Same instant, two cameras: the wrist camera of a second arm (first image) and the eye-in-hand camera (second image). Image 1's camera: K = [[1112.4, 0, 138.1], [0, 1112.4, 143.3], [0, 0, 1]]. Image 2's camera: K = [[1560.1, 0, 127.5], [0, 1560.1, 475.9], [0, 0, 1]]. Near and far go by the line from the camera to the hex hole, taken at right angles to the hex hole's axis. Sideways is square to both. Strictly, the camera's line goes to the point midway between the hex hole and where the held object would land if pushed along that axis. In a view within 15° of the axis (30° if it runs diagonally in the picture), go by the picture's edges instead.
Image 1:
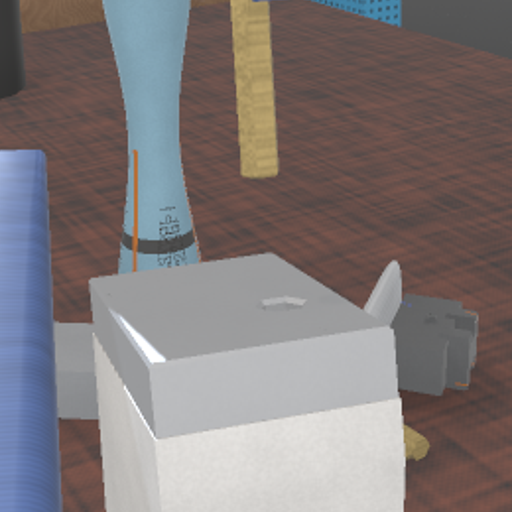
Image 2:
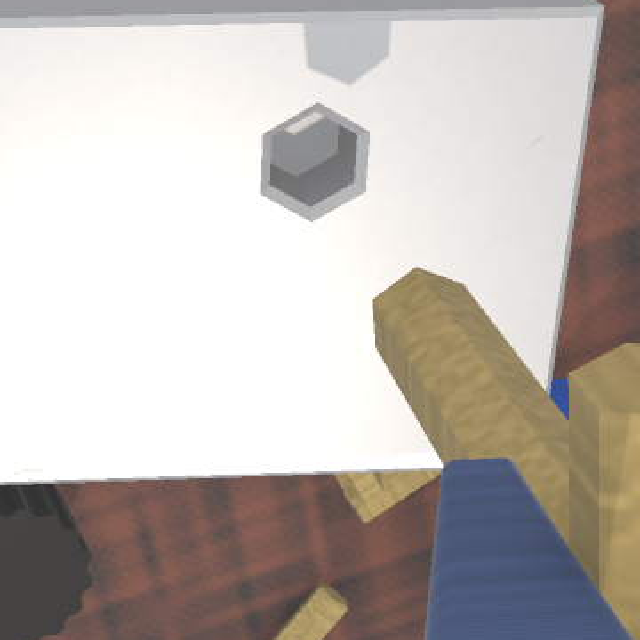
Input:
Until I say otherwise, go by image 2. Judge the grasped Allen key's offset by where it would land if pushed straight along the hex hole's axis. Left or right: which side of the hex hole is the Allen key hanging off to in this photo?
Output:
right
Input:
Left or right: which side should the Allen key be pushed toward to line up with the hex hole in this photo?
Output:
left
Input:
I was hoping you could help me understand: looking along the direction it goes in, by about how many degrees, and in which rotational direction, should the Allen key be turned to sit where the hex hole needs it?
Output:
8° clockwise
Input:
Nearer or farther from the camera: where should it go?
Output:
nearer
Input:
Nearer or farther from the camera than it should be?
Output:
farther
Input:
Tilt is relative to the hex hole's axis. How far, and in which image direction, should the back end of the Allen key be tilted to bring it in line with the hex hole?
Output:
2° to the left
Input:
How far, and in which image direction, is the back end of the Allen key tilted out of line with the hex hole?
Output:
2° to the right
